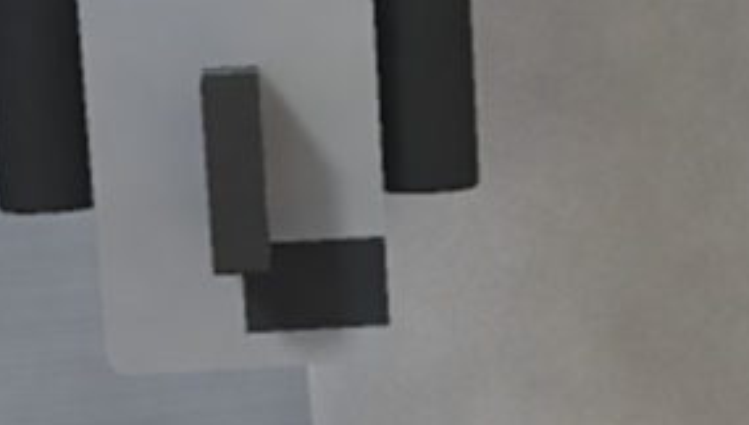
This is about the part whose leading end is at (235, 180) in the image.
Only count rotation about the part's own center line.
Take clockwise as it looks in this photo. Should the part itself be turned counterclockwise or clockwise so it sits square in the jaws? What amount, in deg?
0 deg
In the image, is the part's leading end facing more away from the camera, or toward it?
toward
